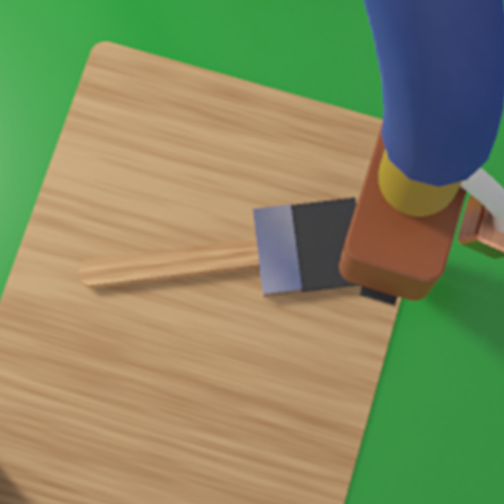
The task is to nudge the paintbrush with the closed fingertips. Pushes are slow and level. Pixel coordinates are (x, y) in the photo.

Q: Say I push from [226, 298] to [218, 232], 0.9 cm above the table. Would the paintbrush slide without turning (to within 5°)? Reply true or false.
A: false

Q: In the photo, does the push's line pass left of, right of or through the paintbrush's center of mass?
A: Left of it

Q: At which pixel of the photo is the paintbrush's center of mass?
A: [258, 253]

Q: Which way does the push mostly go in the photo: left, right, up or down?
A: up
